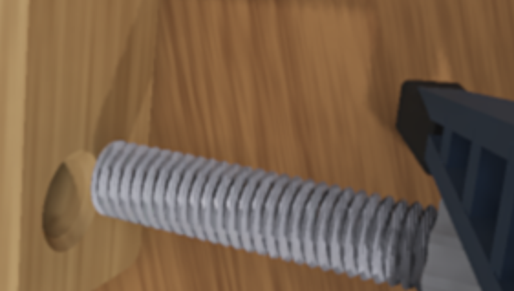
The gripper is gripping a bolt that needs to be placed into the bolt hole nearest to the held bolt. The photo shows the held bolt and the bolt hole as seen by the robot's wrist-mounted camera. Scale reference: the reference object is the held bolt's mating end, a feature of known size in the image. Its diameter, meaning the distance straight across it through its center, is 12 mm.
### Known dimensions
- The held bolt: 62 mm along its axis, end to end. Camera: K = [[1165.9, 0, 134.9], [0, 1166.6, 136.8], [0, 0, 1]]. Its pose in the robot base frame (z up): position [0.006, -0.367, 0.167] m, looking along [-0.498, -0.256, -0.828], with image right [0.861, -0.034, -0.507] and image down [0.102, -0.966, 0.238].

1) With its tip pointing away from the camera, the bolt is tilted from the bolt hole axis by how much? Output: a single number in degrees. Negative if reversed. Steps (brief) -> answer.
If it were straight, the bolt would be seen about 62° from end-on
It's seen about 59° from end-on
Its rear end leans 62 - 59 = 3° closer to the camera, so its tip points farther from the camera
=> 3
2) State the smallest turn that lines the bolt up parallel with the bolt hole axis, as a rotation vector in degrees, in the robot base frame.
[0, 1, -3]
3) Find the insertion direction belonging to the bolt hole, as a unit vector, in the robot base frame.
[-0.99, 0.12, 0.00]
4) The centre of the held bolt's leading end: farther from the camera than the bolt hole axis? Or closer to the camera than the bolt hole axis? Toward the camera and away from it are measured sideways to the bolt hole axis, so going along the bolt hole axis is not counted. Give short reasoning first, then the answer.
Tip at [110, 177], bolt hole at [72, 201]
Gap along the axis ≈ 2.3 mm
Pushed straight in, it lands at [97, 173]
Its miss has a component of 17.2 px farther from the camera
Scale that way ≈ 3.26 px/mm
Offset = 17.2 / 3.26 = 5.3 mm
=> Farther
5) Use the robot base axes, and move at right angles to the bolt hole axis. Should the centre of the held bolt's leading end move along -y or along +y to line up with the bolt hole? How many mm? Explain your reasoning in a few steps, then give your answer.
Move down in the image ≈ 5.0 mm, along [-0.11, -0.91, 0.41]
Move farther from the camera ≈ -5.3 mm, along [-0.05, -0.41, -0.91]
y: 5.0 × -0.91 + -5.3 × -0.41 = -2.4 mm
=> -y, 2.4 mm
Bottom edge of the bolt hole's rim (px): [60, 241]
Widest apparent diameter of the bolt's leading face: 76 px
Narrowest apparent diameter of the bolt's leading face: 38 px
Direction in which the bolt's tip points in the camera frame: [-0.85, -0.17, 0.50]
